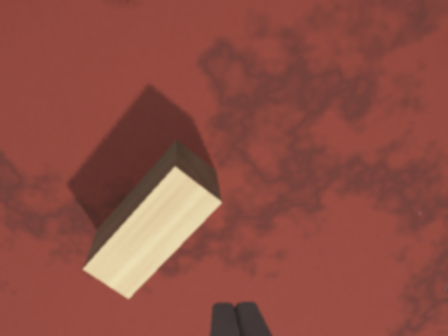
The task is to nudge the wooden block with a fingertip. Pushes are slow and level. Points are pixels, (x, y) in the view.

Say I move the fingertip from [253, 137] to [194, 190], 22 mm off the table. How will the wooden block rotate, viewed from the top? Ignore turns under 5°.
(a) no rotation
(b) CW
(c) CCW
a
